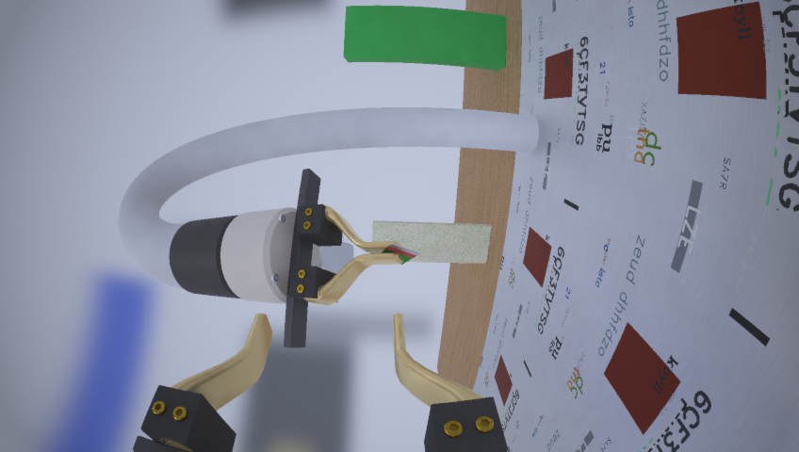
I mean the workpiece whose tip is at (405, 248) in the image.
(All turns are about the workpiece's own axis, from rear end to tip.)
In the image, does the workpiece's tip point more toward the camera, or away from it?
Toward
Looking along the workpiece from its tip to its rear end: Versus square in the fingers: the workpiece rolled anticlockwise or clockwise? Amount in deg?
Clockwise, 14°
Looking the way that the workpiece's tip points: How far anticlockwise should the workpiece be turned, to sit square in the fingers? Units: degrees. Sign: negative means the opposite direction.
-14
